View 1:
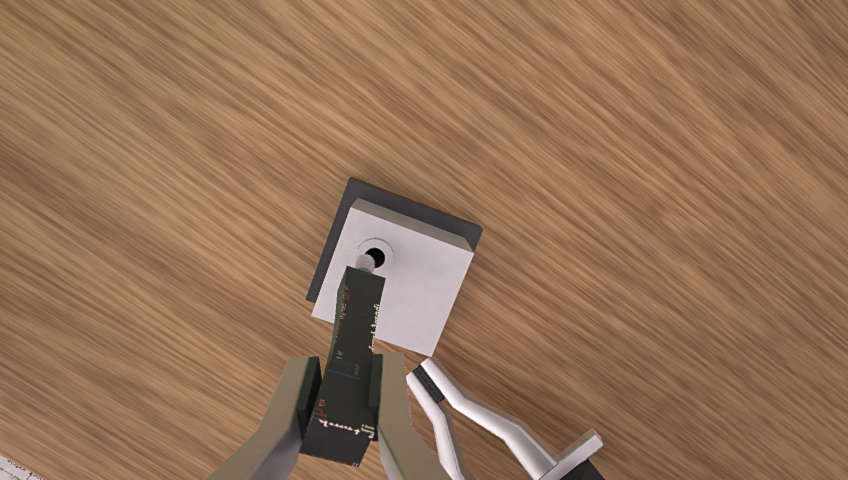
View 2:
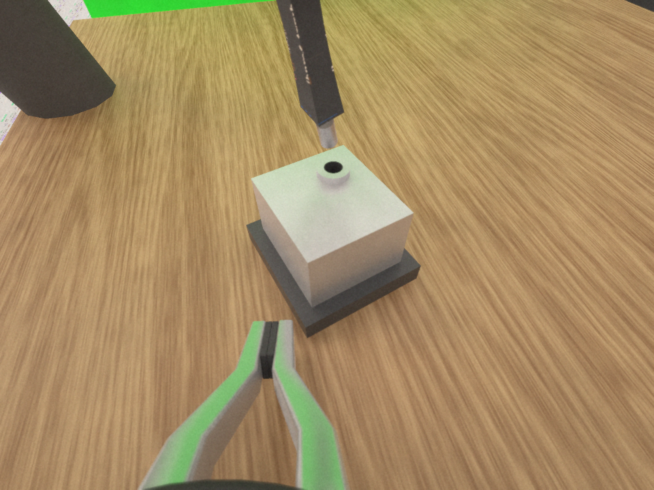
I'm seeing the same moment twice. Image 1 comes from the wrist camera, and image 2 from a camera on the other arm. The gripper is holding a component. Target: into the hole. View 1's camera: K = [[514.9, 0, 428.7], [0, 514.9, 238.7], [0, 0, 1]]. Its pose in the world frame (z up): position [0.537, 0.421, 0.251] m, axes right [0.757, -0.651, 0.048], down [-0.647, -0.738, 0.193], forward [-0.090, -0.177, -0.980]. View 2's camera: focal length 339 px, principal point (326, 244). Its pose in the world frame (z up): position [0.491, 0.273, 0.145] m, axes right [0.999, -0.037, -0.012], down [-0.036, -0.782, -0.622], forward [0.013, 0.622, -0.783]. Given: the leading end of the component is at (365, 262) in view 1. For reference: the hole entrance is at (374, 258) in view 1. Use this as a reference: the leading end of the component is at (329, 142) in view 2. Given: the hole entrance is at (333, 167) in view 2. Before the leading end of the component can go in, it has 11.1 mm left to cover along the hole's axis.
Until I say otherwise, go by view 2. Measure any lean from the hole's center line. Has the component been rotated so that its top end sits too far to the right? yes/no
no
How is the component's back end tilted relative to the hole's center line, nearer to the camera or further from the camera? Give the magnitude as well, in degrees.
Nearer, 11°
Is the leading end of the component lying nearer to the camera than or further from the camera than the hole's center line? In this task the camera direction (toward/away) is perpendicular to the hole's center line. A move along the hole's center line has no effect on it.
Further
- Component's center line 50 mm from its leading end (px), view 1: (352, 341)
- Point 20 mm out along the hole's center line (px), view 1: (371, 270)
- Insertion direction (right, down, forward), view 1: [-0.05, -0.19, 0.98]
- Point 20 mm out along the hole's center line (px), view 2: (333, 126)
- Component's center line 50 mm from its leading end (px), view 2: (301, 18)
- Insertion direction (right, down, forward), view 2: [0.01, 0.62, 0.78]
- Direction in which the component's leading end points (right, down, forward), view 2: [0.17, 0.46, 0.87]
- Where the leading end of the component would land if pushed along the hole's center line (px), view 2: (329, 163)
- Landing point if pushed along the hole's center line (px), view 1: (367, 255)
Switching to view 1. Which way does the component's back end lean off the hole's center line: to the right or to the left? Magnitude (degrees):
0°
